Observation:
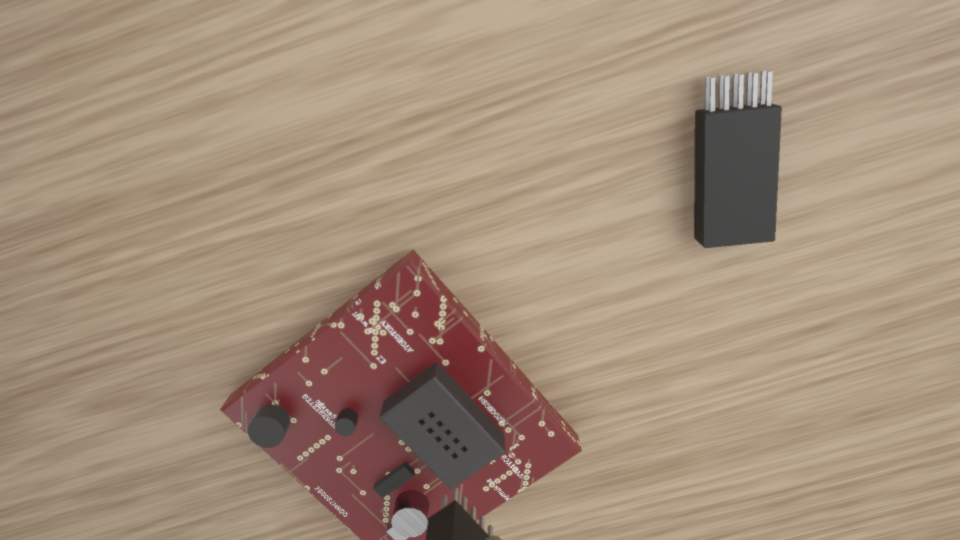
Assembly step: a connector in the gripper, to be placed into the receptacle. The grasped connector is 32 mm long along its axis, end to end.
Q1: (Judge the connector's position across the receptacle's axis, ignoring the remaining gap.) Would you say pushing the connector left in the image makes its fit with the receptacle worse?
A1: No
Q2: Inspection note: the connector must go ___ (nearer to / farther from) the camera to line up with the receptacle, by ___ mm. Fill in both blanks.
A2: Nearer to, 6.6 mm
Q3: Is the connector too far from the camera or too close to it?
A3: Too far from the camera, by 6.6 mm.
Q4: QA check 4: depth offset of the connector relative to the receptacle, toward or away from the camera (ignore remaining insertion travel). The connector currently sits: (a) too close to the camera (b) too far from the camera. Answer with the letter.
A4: b
